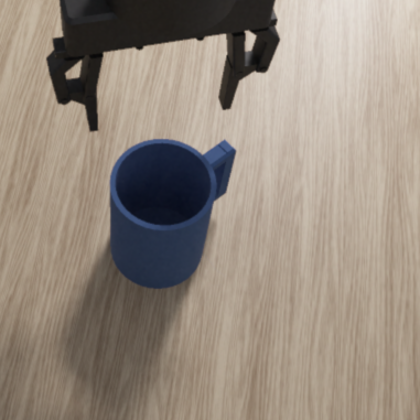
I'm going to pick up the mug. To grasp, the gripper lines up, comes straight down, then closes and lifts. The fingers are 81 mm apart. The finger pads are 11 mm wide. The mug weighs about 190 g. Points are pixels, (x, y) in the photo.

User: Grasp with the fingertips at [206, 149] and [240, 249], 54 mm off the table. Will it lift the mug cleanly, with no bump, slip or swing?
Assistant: Yes
